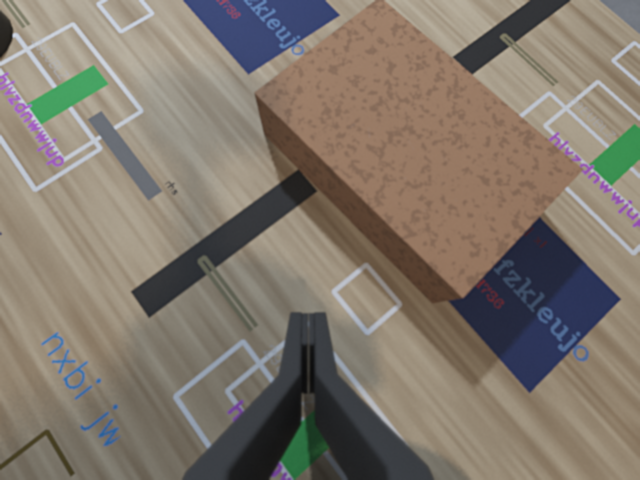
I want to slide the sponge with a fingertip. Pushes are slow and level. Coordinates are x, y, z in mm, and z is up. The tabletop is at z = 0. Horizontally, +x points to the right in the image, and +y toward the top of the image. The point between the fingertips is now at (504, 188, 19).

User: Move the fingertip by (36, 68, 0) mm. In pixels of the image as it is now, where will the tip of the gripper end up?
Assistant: (401, 158)

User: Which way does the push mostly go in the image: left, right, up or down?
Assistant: up

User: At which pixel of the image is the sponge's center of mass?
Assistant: (406, 149)

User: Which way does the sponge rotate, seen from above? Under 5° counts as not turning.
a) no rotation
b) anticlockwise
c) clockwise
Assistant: a

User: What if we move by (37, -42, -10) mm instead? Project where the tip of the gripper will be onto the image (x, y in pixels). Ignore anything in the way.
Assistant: (413, 460)

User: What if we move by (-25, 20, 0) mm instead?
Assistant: (237, 277)
